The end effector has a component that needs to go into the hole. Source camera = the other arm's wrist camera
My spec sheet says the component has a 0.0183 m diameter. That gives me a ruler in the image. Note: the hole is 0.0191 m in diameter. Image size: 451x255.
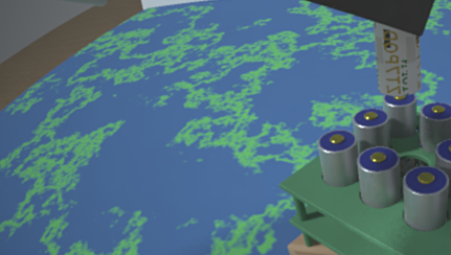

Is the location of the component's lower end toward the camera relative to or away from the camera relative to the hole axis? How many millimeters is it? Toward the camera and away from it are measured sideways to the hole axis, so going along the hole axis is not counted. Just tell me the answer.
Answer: 3.6 mm toward
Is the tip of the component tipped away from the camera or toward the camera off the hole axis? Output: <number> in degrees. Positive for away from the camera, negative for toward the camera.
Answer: -7.0
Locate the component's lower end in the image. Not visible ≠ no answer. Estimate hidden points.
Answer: (400, 88)
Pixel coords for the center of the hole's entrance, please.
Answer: (411, 165)
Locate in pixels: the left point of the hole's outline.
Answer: (391, 166)
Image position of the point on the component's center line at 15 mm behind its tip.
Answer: (398, 54)
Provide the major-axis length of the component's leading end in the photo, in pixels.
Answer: 43
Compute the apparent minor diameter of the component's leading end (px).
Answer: 15
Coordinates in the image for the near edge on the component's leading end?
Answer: (399, 96)
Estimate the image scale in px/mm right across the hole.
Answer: 2.0
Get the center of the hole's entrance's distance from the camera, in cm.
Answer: 20.2 cm
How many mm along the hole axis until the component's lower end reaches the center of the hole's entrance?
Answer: 44.7 mm
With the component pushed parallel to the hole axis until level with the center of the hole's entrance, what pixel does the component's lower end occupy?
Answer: (401, 170)
